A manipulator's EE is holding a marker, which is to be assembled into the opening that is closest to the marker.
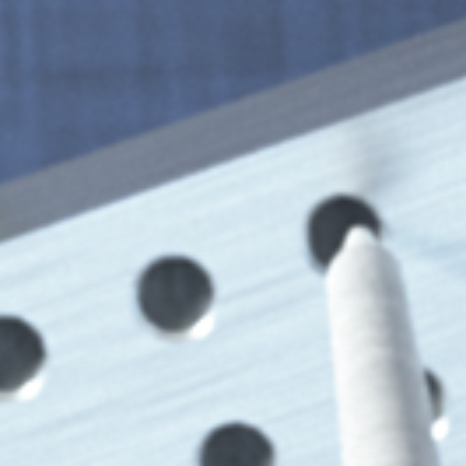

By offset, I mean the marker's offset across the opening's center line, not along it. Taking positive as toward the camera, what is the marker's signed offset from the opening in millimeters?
+3 mm

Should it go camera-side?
No.

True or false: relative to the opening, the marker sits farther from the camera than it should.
False

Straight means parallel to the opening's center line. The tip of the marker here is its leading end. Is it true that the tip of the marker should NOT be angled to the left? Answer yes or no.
yes

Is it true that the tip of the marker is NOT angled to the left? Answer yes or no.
no

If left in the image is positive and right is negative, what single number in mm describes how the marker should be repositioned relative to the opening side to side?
+2 mm

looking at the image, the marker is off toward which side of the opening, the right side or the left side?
the right side
